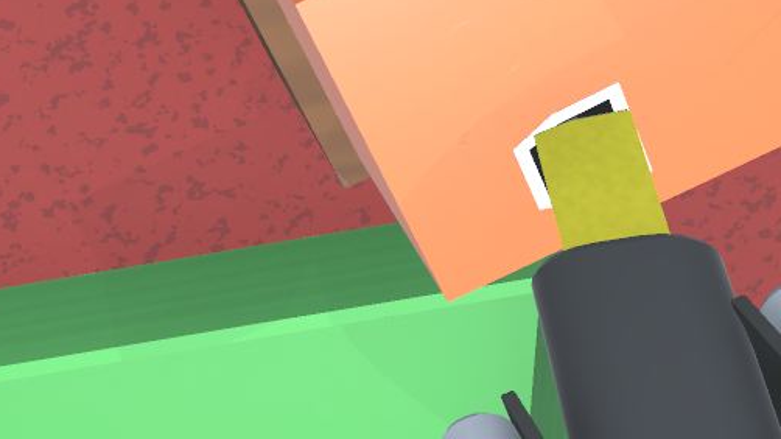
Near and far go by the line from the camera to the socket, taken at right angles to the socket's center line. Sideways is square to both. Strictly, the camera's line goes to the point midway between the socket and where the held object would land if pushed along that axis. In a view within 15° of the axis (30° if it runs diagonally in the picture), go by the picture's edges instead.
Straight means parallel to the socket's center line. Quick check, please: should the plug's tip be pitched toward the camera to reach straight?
No

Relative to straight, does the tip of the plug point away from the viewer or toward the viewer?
toward

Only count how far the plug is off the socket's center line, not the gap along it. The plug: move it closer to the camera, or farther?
Farther

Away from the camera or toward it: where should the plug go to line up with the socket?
Away from it

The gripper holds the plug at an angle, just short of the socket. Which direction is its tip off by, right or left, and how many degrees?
Right, 22 degrees

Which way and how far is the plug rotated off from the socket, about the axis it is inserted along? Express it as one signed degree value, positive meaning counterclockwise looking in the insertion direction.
-3°
